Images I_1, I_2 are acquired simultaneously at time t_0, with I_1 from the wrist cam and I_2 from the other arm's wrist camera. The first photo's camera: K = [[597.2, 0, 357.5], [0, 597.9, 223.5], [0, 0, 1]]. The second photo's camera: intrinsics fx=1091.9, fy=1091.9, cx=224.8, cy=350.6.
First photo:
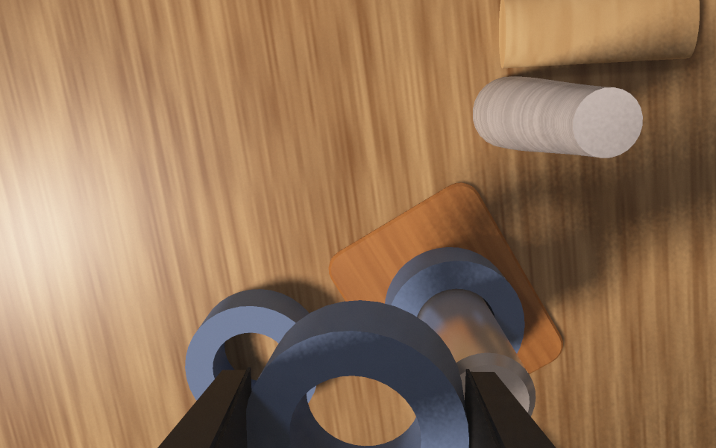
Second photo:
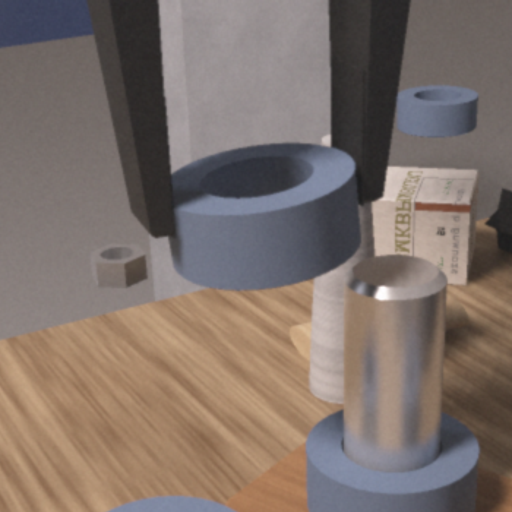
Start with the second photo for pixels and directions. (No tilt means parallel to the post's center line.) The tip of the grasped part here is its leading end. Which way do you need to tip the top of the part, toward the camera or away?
away

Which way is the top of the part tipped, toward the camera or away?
toward

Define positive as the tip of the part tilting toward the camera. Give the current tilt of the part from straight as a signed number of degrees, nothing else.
-2

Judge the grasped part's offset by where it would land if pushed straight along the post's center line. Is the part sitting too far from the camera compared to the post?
No

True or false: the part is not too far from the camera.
True

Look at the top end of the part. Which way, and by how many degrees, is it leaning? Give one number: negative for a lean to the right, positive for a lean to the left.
+5°

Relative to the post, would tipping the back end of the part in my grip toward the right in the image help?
Yes

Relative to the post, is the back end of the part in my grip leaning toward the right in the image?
No

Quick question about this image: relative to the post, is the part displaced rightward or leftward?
It's displaced leftward.
